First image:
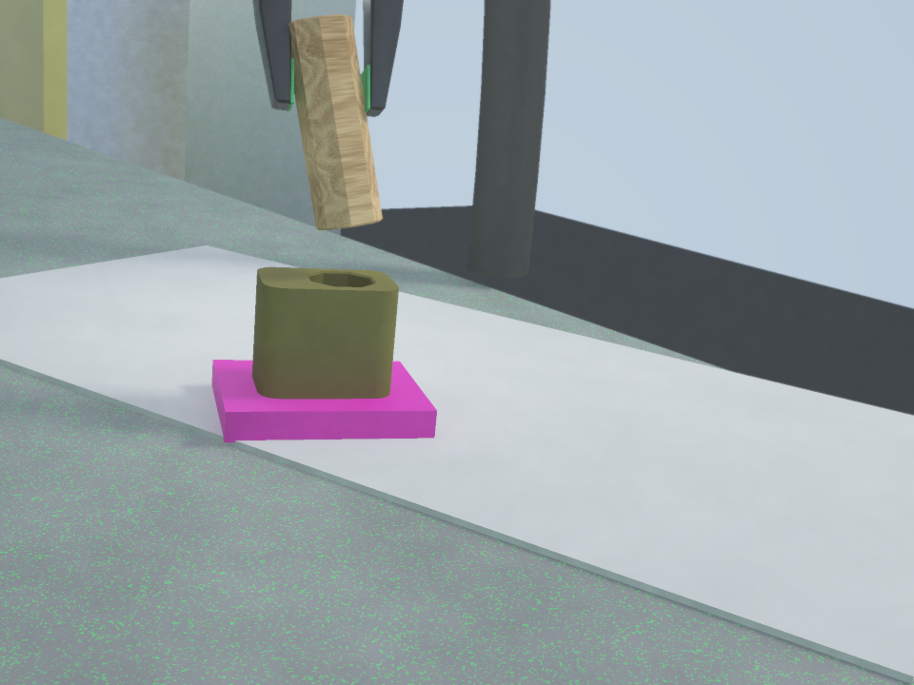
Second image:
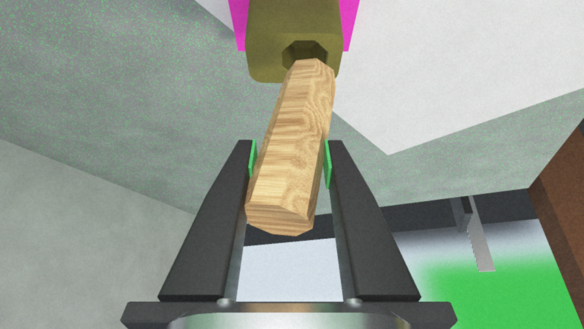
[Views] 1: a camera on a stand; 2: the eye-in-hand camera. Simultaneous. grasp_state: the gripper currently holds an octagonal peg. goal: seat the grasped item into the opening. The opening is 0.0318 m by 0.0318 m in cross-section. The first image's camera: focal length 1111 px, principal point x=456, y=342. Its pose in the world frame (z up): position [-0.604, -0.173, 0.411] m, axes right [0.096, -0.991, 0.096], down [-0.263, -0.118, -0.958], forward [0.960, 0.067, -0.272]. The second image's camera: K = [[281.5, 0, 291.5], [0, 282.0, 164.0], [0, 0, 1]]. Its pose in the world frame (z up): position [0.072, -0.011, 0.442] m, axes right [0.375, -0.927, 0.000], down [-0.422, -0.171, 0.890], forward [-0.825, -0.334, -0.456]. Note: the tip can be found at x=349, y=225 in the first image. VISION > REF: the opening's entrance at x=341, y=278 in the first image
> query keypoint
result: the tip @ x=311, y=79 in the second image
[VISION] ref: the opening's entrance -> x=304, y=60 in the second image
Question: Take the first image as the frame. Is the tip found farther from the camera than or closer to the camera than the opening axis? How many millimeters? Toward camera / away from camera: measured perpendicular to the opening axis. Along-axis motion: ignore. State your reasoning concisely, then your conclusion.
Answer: The first image: tip at x=349, y=225, opening at x=341, y=278
The second image: tip at x=311, y=79, opening at x=304, y=60
Let g be the gap along the axis, d the offset away from the first image's camera, and s the offset to the right in the first image
s ≈ 2.2 mm
In the first image it looks 27.4 mm out along the axis: 0.97 g + 0.23 d = 27.4
In the second image it looks 12.4 mm out along the axis: 0.68 g - 0.71 d + 0.19 s = 12.4
Solving: g = 26.3 mm, d = 8.3 mm
Final answer: 8.3 mm farther
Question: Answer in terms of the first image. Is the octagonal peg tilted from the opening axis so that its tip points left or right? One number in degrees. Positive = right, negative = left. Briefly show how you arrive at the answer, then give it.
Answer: Tip at x=349, y=225
50 mm back along its center line: x=334, y=126
If it were straight, that would be at x=356, y=125
The difference has a component of 22.7 px left
At about 2.02 px/mm, that's 22.7 / 2.02 = 11.2 mm
Its back end leans asin(11.2 / 50) = 13° that way, so its tip points right
Final answer: +13
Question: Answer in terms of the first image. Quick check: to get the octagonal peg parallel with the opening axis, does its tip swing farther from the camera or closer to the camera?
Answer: Farther
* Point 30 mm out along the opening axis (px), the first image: x=345, y=220
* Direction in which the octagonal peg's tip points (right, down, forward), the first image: [0.14, 0.97, 0.18]
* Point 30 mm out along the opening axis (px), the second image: x=304, y=92
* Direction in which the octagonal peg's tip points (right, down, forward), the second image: [0.20, -0.79, 0.58]
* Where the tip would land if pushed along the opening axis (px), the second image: x=310, y=51
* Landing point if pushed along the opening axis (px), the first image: x=346, y=275
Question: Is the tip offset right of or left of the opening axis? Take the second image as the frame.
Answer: Right
